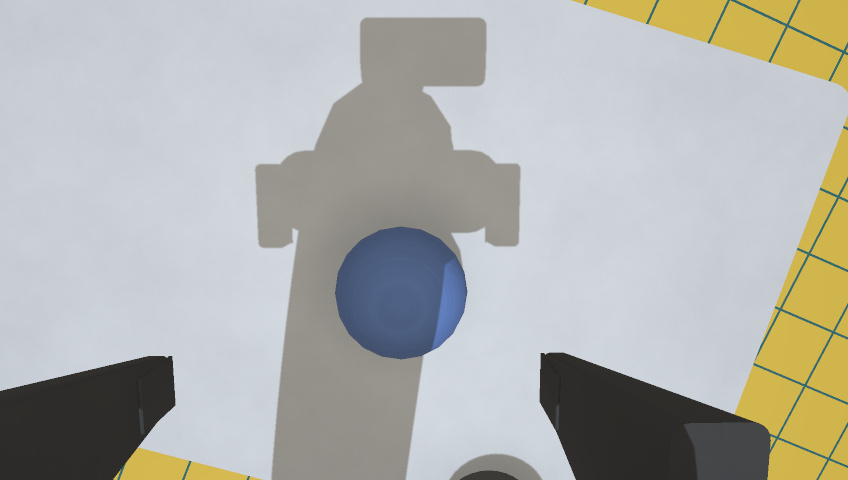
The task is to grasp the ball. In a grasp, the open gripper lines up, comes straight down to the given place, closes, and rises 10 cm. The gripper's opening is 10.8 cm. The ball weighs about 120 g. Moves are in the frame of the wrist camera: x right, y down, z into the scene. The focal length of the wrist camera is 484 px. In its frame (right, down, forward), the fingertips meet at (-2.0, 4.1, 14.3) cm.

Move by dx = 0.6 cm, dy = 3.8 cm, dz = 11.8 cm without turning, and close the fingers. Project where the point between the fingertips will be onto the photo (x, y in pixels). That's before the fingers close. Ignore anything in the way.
(399, 387)

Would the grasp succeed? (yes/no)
no

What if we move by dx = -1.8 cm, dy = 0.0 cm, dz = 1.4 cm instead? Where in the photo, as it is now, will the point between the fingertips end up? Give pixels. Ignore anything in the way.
(309, 366)

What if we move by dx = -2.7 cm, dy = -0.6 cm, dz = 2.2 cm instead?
(288, 343)

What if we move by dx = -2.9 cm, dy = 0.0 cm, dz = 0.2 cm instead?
(261, 377)

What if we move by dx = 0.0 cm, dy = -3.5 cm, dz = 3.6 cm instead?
(371, 255)
